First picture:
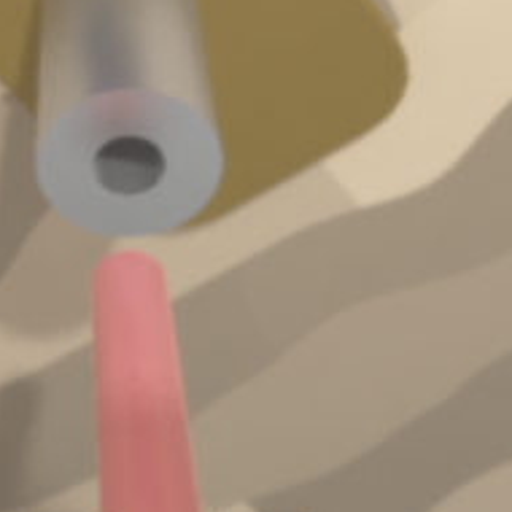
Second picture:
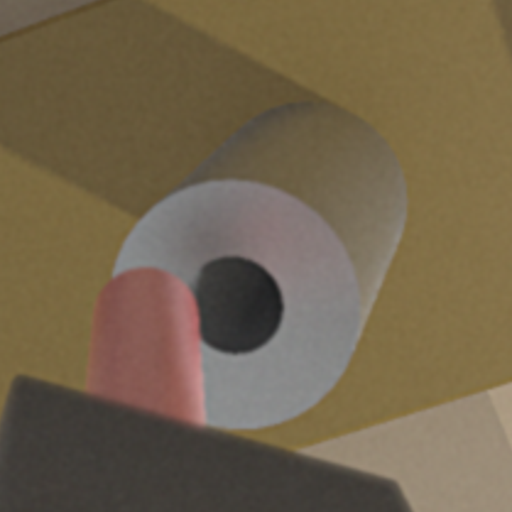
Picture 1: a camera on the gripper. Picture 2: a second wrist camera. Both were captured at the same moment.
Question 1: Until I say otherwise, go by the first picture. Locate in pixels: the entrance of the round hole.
[129, 165]

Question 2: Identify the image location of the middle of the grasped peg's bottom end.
[128, 284]

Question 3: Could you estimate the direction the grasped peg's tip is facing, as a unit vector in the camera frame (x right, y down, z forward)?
[0.00, -0.32, 0.95]

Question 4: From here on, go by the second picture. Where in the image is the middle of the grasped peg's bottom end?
[145, 317]

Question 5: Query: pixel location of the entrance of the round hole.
[234, 305]

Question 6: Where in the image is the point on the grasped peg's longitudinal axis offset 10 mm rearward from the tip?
[144, 364]

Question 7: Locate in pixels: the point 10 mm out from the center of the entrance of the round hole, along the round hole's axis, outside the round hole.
[211, 337]

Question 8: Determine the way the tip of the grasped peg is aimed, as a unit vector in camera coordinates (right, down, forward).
[0.00, -0.17, 0.99]

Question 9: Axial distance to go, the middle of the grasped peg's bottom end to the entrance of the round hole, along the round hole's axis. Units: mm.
12 mm

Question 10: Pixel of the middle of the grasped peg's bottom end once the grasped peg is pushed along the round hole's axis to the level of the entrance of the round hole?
[178, 279]

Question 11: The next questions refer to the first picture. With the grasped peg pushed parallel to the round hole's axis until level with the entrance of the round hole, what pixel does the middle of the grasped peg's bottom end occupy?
[123, 201]

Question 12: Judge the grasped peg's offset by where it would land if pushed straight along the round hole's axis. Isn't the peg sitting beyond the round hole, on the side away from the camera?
Yes

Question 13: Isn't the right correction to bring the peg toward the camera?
Yes

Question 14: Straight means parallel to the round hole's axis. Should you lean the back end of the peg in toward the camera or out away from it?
away

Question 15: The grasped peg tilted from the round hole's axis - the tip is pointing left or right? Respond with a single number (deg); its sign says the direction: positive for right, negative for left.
-1.3

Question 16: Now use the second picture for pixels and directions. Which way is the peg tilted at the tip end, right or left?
Left

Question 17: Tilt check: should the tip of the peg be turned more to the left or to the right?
right

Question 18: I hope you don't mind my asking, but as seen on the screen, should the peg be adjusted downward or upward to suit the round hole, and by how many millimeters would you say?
Downward, 2 mm
